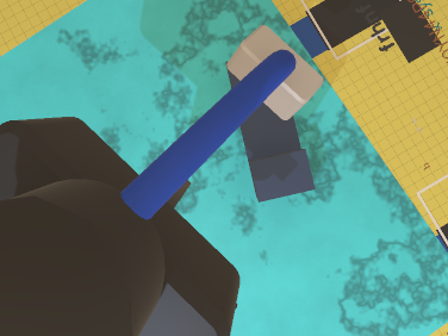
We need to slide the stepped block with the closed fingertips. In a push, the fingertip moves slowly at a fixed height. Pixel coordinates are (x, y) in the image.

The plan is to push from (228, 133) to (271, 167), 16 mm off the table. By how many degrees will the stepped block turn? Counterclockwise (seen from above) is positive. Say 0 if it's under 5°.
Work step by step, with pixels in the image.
In the image, it goes mostly right.
The center of mass is at (271, 139).
The push's line passes below the center of mass.
Pushing right, below the center of mass, turns it counterclockwise.
Answer: 23
